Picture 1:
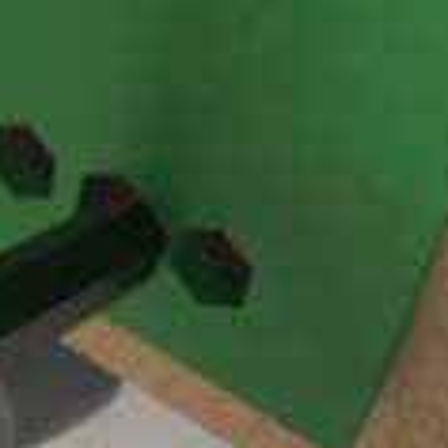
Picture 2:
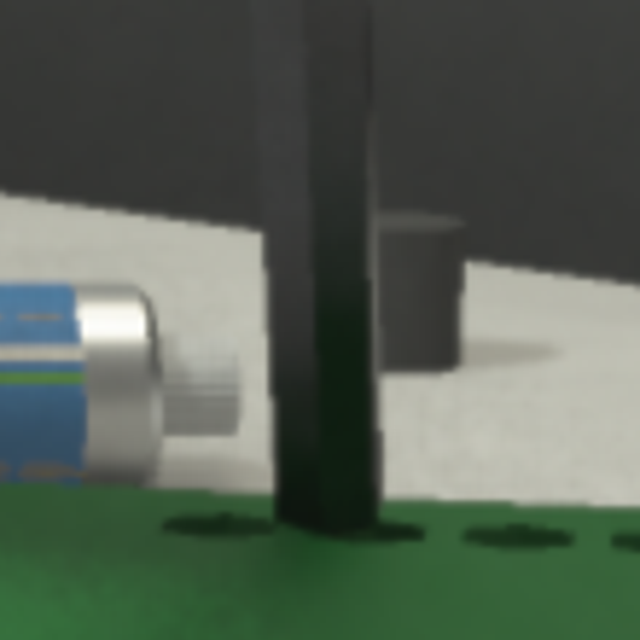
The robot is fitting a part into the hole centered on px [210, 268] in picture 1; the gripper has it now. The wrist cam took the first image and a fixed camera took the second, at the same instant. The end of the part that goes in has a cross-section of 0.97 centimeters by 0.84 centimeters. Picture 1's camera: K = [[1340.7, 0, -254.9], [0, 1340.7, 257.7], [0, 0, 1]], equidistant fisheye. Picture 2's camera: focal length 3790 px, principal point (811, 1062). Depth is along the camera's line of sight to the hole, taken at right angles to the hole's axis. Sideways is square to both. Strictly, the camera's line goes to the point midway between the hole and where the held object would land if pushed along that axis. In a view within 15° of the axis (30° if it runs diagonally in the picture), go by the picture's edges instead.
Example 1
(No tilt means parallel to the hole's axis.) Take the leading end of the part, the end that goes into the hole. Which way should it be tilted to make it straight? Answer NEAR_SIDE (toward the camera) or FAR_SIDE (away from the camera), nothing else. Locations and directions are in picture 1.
NEAR_SIDE

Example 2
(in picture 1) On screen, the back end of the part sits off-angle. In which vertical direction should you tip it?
Down

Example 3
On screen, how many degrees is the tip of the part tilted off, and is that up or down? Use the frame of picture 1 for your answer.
5°, down

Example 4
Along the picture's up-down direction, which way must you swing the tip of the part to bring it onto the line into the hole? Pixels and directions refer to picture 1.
Upward

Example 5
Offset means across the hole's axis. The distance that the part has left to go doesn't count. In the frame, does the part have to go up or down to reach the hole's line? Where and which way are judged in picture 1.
It has to go down in the frame.

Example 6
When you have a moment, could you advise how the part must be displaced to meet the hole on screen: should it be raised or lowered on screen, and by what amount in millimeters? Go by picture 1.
Lowered, 7.8 mm

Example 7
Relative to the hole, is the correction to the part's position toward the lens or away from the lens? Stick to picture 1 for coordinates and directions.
Toward the lens

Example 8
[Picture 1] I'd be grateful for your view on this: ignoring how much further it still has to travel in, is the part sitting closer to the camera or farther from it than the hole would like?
farther

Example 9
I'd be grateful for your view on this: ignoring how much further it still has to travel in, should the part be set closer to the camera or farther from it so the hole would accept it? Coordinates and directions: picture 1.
closer
